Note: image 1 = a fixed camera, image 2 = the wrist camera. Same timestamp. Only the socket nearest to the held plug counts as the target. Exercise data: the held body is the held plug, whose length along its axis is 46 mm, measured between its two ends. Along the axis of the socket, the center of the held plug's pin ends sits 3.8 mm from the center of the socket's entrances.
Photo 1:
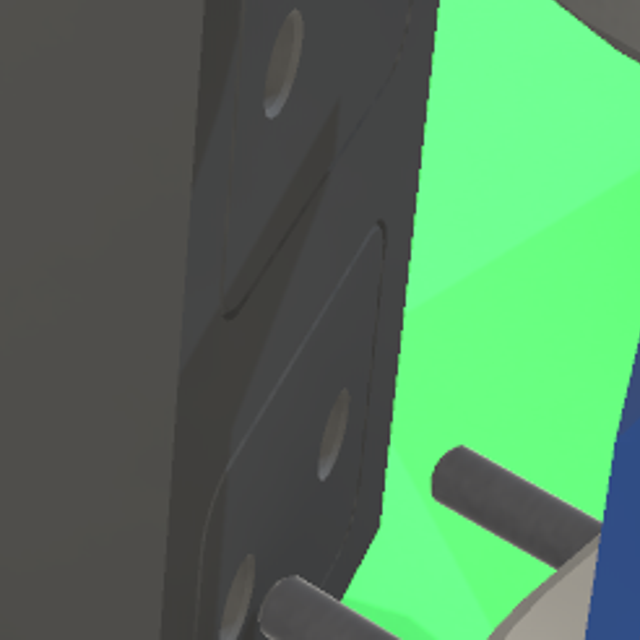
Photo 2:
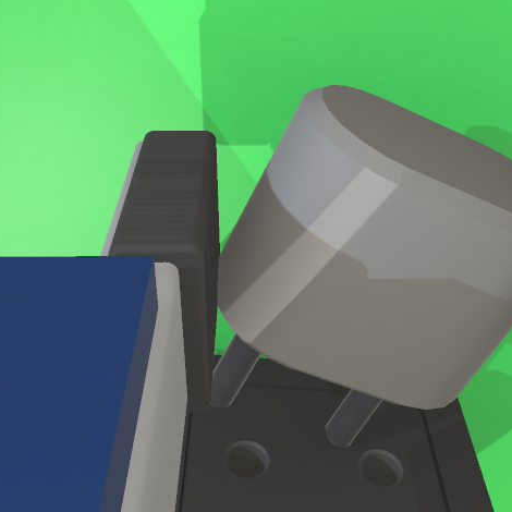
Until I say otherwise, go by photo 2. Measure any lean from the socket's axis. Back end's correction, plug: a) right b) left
b

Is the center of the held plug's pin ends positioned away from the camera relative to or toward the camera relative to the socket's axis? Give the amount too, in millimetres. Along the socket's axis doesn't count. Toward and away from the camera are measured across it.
Away, 3.2 mm

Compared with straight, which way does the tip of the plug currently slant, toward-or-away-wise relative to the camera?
Toward the camera

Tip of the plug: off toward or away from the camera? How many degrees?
Toward, 4.4°

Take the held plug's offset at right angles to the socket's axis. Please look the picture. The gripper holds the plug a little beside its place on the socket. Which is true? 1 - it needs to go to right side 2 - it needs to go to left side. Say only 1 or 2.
1

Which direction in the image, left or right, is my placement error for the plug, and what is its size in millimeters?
Left, 6.2 mm

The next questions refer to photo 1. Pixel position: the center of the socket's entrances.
(287, 515)

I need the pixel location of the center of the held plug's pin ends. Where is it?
(362, 533)

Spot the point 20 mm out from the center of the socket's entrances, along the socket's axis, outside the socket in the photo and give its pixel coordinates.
(580, 603)

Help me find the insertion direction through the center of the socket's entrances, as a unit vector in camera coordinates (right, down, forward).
[-0.92, -0.22, 0.31]

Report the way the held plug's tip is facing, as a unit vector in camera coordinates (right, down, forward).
[-0.75, -0.36, 0.55]

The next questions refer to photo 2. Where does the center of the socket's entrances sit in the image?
(314, 463)

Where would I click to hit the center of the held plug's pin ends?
(277, 417)

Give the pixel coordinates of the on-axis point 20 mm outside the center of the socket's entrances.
(337, 356)

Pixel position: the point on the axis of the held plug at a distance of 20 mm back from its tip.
(344, 316)

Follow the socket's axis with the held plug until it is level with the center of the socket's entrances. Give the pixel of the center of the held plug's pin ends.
(274, 436)

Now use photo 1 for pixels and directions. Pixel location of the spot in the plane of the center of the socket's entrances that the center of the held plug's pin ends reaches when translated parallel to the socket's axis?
(310, 518)

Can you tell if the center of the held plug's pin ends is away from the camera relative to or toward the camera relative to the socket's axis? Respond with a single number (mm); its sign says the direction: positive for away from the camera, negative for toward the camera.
7.0

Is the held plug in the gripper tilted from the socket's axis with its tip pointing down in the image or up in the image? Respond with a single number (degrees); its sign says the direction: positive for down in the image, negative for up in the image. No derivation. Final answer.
-12.6
